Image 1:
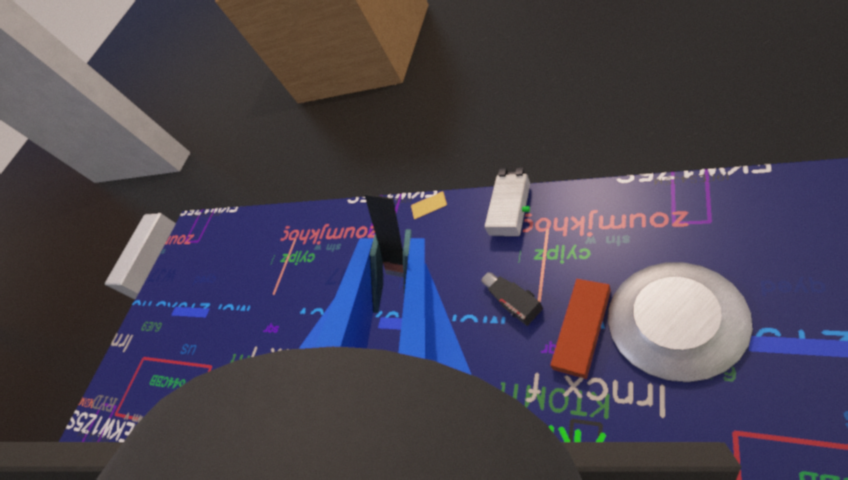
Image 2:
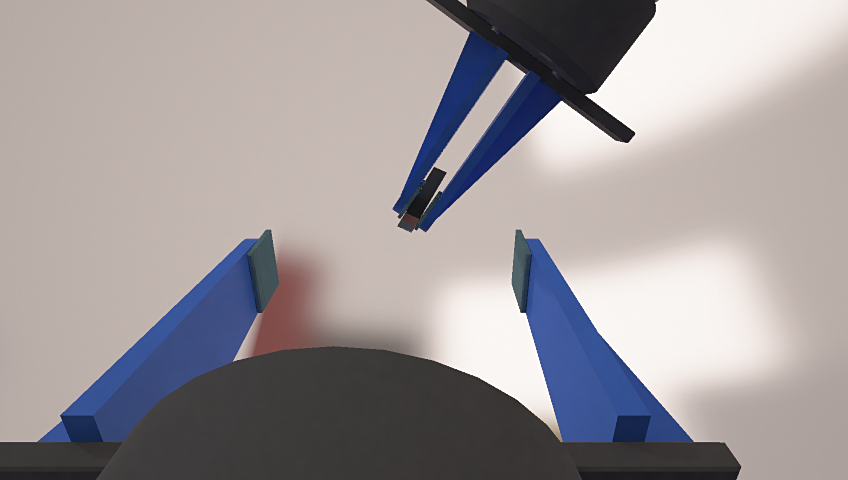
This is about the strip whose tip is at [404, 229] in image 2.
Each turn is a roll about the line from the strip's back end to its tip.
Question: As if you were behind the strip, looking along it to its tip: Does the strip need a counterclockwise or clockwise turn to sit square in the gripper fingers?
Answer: Counterclockwise

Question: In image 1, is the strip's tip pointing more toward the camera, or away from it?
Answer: Away

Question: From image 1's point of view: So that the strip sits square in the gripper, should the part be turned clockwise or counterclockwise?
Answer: Counterclockwise

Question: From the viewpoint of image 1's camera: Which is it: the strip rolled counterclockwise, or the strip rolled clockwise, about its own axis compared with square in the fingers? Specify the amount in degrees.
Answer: Clockwise, 12 deg

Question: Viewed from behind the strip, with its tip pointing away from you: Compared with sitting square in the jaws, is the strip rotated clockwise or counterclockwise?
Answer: Clockwise
